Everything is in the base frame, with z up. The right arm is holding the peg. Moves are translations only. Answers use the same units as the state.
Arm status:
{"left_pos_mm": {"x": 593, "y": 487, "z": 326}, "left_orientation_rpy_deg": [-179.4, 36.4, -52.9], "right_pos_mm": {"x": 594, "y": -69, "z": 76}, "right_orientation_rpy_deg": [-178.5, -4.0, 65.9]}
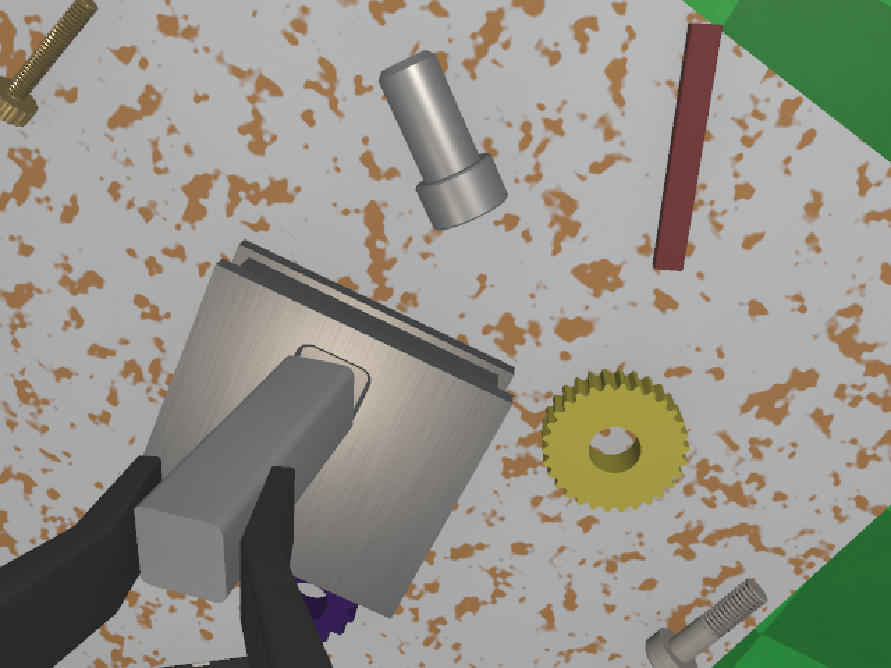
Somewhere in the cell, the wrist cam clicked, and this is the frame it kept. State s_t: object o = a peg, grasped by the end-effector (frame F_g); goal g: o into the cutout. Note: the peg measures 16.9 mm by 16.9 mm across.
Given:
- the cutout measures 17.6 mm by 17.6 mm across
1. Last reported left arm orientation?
[-179.4, 36.4, -52.9]

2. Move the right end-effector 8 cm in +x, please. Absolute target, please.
{"x": 674, "y": -69, "z": 76}

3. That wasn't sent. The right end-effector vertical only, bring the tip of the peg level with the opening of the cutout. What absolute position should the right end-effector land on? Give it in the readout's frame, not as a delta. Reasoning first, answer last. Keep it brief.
Now at {"x": 594, "y": -69, "z": 76}
Move by {"x": 0, "y": 0, "z": -11}
x: 594 + 0 = 594
y: -69 + 0 = -69
z: 76 - 11 = 65
Answer: {"x": 594, "y": -69, "z": 65}
